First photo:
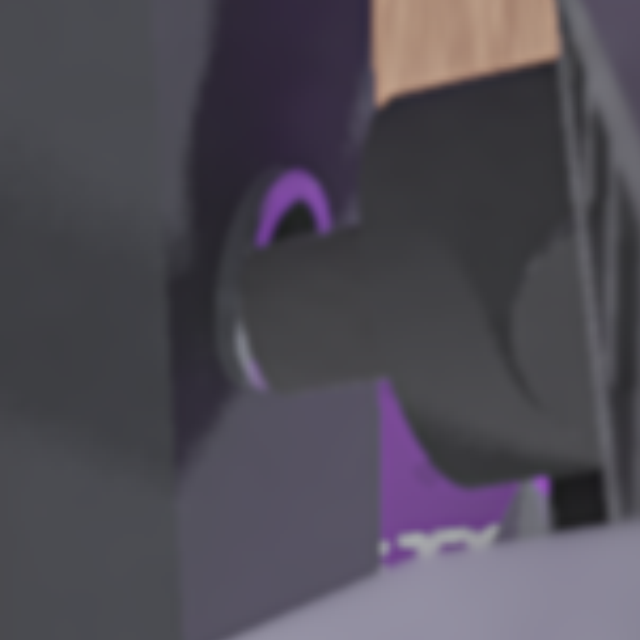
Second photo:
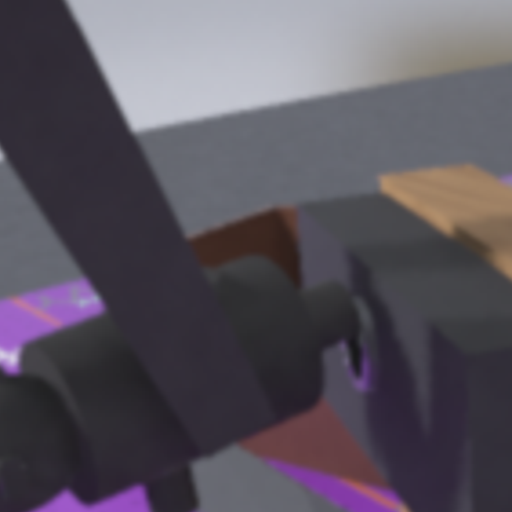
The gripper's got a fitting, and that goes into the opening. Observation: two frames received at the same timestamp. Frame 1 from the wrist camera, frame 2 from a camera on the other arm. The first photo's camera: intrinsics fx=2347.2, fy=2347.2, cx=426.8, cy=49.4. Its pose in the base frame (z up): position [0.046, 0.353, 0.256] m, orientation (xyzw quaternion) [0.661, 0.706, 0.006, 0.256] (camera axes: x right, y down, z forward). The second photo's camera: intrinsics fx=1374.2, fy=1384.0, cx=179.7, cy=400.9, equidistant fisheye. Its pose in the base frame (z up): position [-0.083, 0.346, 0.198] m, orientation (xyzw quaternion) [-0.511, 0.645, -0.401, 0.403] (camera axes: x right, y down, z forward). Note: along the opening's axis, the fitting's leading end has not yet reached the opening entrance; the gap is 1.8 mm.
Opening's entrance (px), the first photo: [289, 280]
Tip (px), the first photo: [272, 320]
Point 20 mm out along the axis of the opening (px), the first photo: [568, 329]
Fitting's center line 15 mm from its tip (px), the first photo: [484, 279]
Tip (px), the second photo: [340, 308]
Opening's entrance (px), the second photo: [353, 345]
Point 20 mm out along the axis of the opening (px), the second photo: [232, 365]
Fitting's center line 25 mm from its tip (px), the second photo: [206, 363]
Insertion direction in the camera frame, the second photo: [0.98, -0.16, 0.11]
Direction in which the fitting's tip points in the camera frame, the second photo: [0.86, -0.36, 0.35]
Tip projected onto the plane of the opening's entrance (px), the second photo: [351, 306]
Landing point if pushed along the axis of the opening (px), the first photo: [247, 316]

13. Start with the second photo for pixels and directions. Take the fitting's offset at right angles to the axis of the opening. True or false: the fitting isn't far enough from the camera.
True

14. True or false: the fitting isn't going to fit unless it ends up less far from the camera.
False

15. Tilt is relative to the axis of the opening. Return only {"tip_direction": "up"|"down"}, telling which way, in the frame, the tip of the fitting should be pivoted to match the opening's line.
{"tip_direction": "down"}

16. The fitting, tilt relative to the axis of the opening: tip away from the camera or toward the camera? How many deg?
15° away

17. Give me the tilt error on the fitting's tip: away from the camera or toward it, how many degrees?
Away from the camera, 15°
